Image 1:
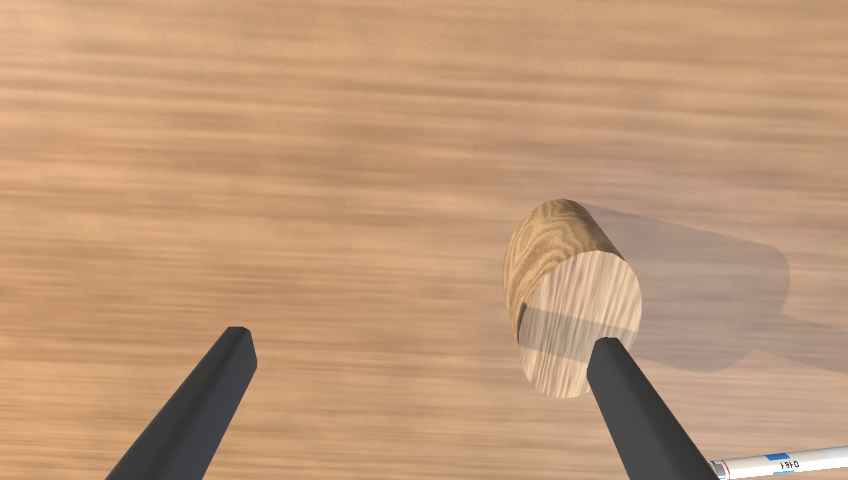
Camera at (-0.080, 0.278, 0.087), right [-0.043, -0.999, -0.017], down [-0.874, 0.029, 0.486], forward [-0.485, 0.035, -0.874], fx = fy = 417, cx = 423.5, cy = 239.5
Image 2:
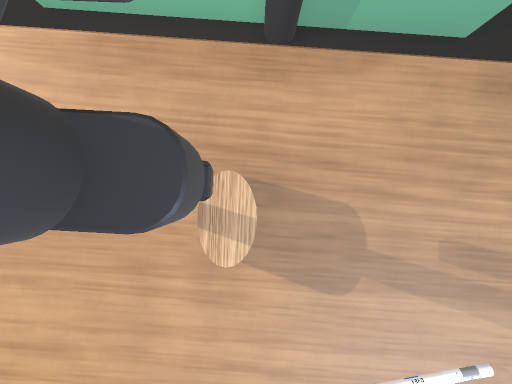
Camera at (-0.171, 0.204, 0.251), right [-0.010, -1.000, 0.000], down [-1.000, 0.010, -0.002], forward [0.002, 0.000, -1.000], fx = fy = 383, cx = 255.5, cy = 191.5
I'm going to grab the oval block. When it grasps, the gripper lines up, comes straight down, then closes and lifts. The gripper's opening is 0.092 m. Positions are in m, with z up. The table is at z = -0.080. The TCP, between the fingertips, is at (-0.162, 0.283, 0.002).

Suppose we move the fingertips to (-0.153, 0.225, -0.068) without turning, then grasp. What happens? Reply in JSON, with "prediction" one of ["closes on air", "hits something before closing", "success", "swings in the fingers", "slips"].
{"prediction": "slips"}
